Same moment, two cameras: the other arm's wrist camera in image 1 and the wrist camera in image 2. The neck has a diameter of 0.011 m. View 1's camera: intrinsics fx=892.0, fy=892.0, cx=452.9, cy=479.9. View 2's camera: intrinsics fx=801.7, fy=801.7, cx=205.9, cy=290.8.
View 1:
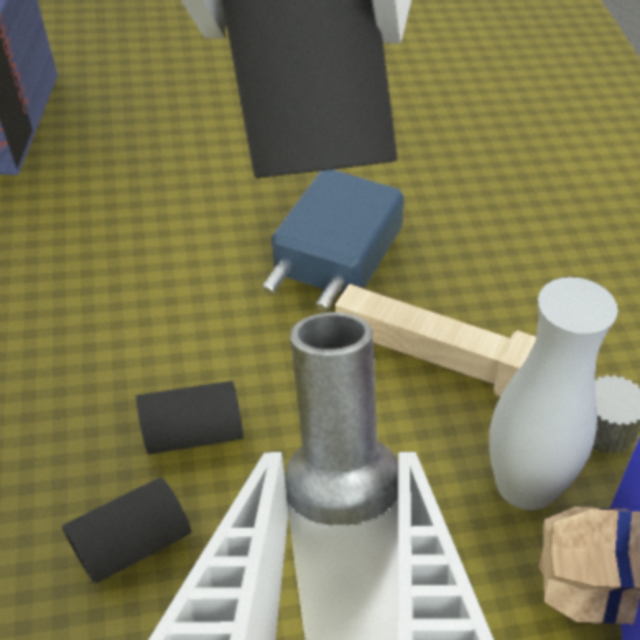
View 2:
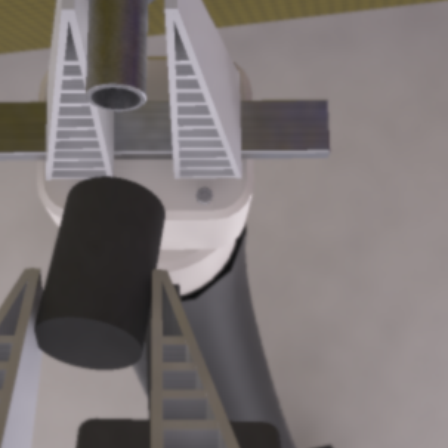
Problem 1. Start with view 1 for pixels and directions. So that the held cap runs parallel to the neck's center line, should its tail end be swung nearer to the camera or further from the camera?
Nearer
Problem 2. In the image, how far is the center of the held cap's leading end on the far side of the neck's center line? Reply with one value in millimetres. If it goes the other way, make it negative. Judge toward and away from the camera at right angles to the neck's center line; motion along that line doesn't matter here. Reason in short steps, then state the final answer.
View 1: leading end at (326, 169), neck at (331, 331)
View 2: leading end at (116, 207), neck at (116, 98)
Let g be the gap along the axis, d the offset away from view 1's camera, and s the offset to the right in view 1
s ≈ 0.9 mm
In view 1 it looks 19.2 mm out along the axis: 0.86 g + 0.5 d = 19.2
In view 2 it looks 18.4 mm out along the axis: 0.9 g - 0.42 d - 0.08 s = 18.4
Solving: g = 21.3 mm, d = 1.7 mm
Answer: 1.7
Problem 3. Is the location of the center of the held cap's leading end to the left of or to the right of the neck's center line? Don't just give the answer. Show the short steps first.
Leading end at (326, 169), neck at (331, 331)
Gap along the axis ≈ 21.2 mm
Pushed straight on, it lands at (337, 325)
Its miss has a component of 6.9 px to the right
Scale that way ≈ 7.48 px/mm
Offset = 6.9 / 7.48 = 0.9 mm
Answer: Right
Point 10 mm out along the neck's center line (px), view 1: (326, 262)
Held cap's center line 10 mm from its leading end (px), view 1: (312, 79)
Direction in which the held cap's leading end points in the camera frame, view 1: [0.11, 0.93, 0.35]
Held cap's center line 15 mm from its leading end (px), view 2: (101, 279)
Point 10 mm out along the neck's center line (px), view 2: (114, 150)
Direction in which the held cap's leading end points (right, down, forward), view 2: [0.11, -0.85, 0.52]
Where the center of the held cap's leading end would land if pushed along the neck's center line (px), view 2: (119, 94)
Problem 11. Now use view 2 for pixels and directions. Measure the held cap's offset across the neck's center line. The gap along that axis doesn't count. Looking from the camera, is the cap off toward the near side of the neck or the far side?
Near side
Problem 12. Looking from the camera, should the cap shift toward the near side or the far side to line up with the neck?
Far side
